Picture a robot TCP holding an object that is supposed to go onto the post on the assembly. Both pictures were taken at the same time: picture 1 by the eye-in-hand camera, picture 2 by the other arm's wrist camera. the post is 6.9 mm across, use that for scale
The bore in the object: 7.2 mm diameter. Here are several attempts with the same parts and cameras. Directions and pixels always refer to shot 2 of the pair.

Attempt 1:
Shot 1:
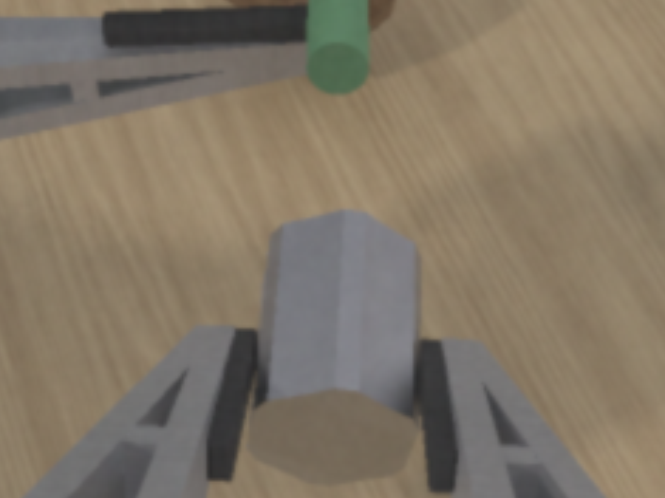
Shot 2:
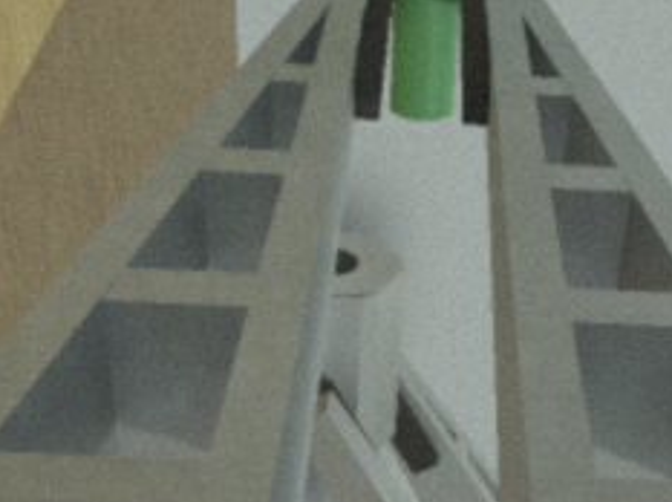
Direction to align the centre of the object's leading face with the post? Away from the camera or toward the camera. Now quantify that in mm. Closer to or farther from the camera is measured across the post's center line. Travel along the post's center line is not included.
1.2 mm toward

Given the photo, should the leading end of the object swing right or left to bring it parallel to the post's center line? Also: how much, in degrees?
1° left

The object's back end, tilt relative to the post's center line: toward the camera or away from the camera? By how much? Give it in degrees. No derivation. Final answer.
2° toward

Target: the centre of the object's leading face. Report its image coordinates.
x=328, y=261

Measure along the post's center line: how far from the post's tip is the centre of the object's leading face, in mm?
19.5 mm

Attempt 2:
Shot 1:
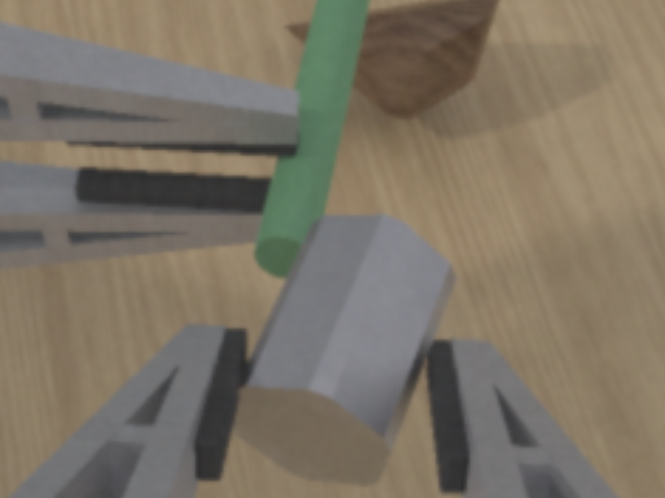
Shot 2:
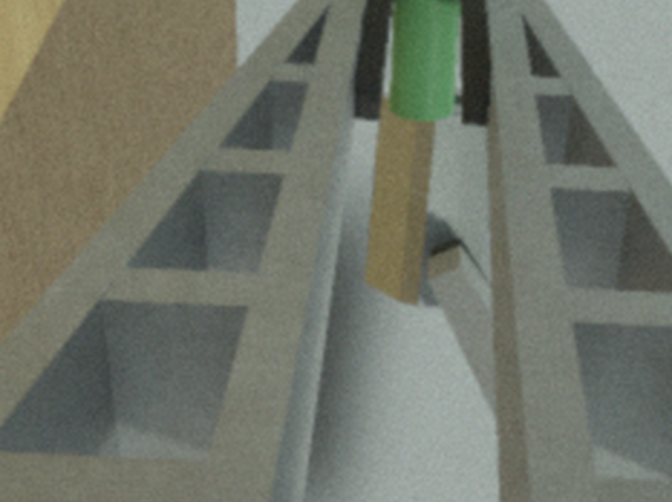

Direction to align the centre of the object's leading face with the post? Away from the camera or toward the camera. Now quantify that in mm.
11.0 mm toward

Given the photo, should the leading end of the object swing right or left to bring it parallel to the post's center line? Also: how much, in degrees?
2° left

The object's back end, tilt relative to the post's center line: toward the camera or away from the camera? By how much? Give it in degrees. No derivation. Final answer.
10° toward

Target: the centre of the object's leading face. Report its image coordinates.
x=456, y=99

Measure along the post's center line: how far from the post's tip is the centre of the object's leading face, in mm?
2.9 mm

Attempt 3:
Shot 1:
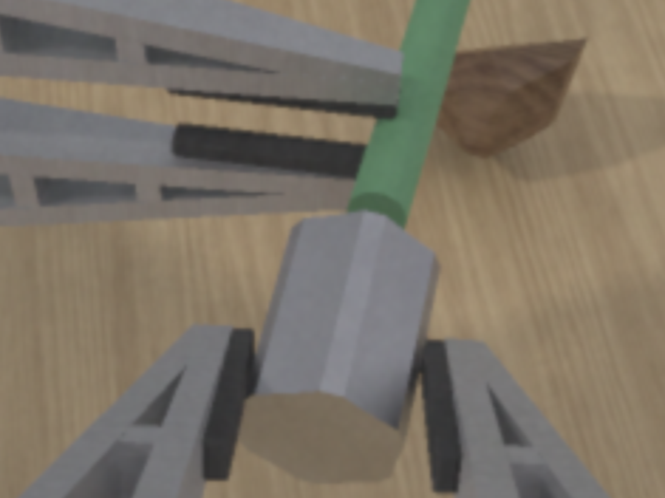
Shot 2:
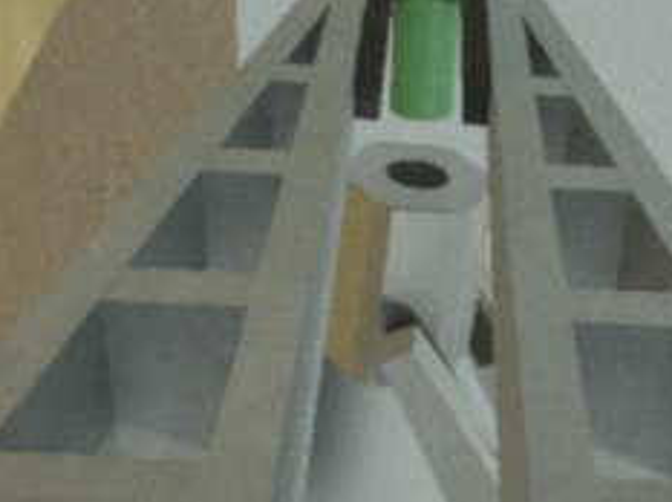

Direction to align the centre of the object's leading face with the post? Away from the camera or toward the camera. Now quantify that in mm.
0.0 mm

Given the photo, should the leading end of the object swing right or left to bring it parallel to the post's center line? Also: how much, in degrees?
5° left

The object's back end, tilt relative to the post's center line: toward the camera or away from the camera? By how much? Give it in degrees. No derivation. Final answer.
2° away

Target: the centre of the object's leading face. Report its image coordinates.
x=417, y=174

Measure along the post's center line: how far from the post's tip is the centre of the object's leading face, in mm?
7.6 mm

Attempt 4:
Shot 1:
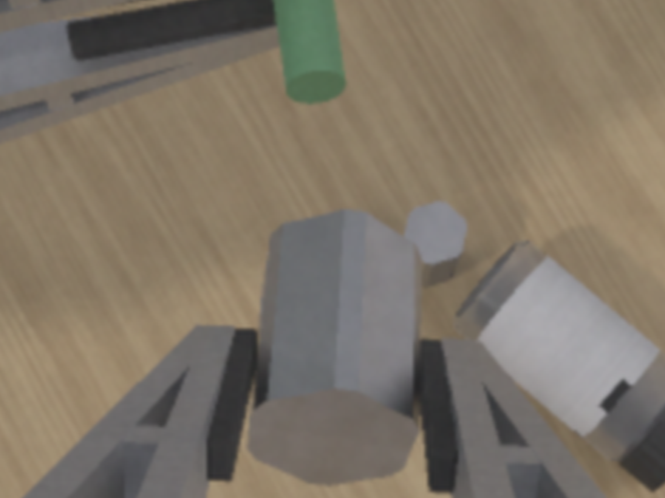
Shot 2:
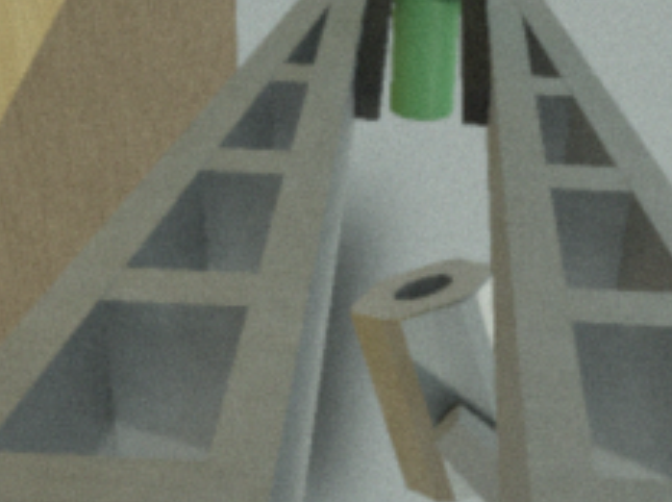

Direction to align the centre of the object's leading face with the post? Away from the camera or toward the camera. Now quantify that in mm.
0.0 mm

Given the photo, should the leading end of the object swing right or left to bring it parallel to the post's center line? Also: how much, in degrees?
19° right

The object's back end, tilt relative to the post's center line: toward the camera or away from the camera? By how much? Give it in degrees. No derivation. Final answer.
11° toward

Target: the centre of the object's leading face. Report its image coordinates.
x=423, y=287

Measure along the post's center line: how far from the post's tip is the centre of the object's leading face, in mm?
21.8 mm

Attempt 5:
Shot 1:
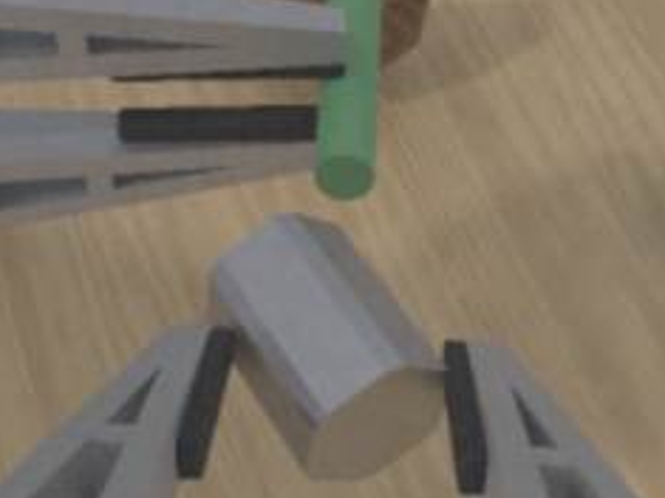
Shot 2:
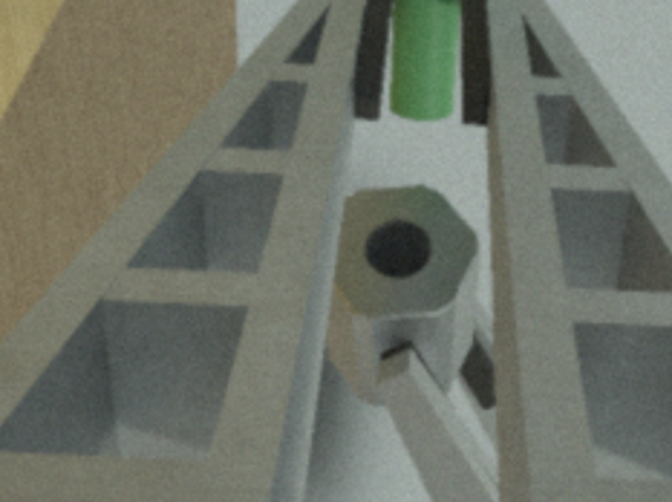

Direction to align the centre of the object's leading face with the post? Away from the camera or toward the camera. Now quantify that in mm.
7.0 mm away

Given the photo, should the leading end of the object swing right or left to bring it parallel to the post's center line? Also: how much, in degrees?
2° right

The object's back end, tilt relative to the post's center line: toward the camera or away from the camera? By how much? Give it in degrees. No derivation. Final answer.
32° away

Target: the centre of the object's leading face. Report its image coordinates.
x=398, y=248

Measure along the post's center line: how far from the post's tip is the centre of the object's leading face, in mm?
13.2 mm
